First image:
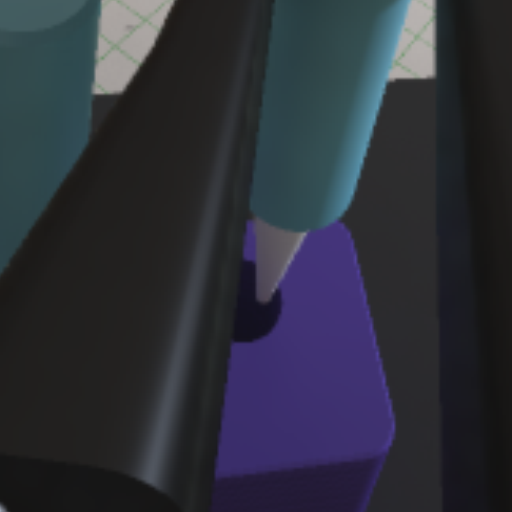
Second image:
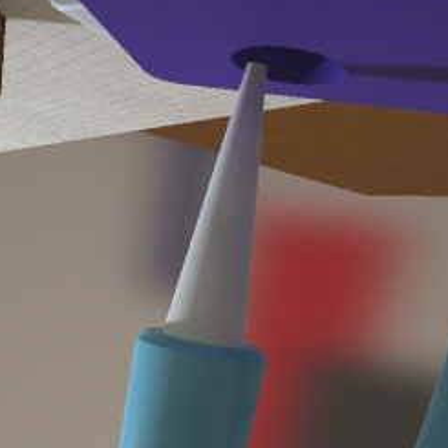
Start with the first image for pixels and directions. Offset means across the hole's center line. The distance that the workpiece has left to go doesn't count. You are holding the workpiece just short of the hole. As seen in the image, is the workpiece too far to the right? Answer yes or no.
Yes
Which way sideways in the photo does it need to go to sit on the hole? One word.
left
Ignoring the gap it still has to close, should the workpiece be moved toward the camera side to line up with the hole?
Yes
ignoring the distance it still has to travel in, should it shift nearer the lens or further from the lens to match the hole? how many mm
nearer the lens, 1.2 mm
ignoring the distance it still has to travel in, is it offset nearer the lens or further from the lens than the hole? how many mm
further from the lens, 1.2 mm
